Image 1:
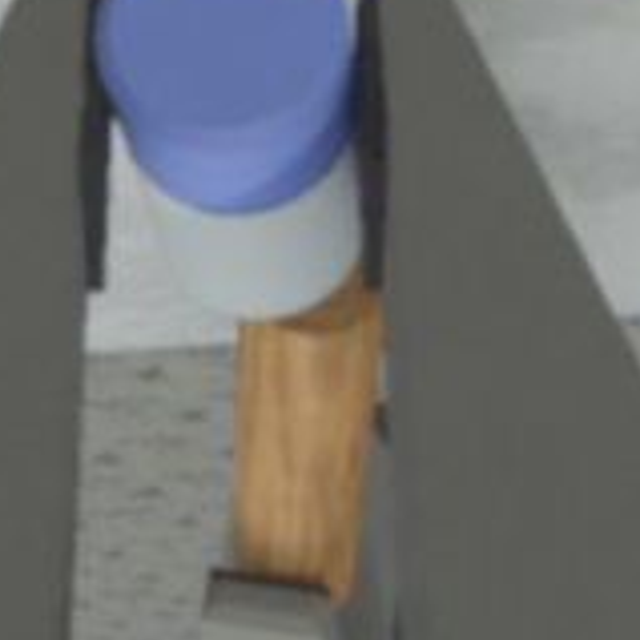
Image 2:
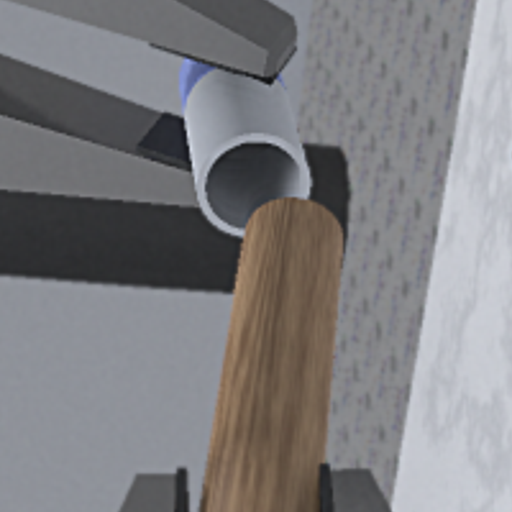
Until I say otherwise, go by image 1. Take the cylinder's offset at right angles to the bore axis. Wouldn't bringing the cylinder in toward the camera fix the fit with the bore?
Yes
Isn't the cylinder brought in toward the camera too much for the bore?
No
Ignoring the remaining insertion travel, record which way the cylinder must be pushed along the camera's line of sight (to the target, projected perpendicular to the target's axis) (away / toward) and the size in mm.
Toward, 2.1 mm
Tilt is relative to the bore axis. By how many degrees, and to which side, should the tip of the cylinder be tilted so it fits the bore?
7° to the left
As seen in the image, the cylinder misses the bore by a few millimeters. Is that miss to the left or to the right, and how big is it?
To the right, 3.7 mm
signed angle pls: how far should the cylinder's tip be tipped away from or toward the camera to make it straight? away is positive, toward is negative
-10°
